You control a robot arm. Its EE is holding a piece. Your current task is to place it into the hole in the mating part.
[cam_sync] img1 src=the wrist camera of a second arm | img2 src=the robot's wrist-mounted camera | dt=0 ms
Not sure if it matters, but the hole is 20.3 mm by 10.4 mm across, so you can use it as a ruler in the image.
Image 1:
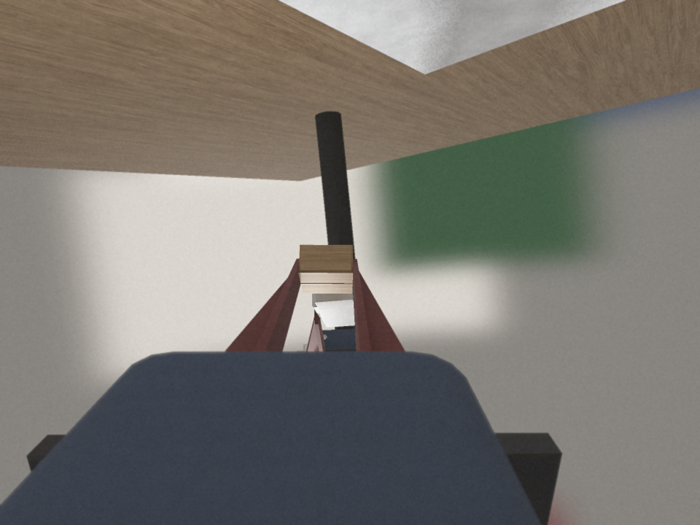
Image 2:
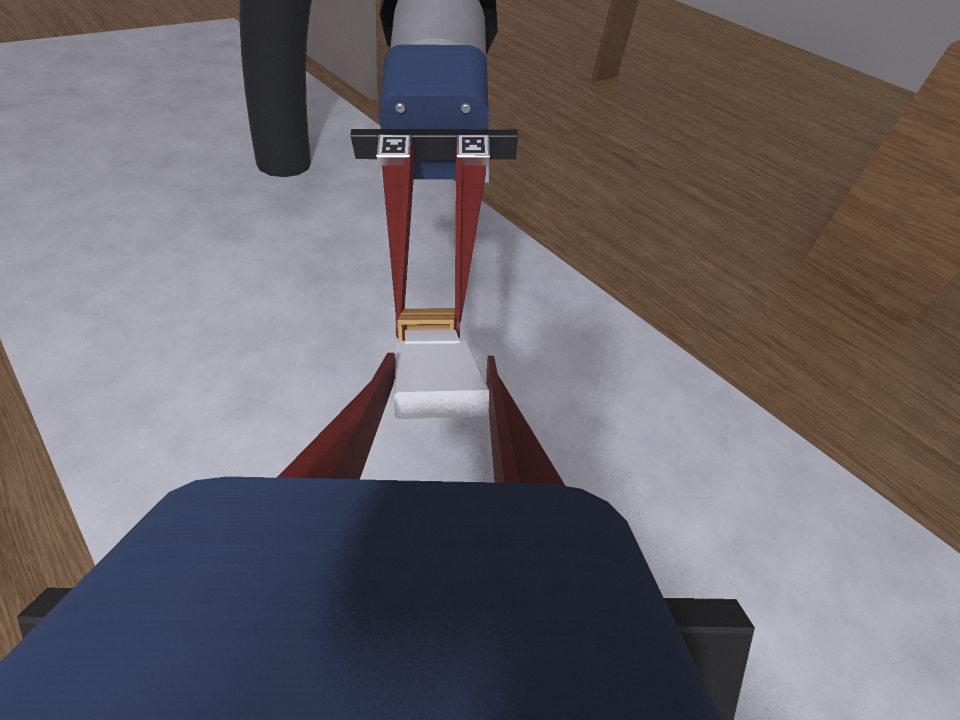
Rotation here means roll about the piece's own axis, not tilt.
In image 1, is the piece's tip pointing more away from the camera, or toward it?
Toward
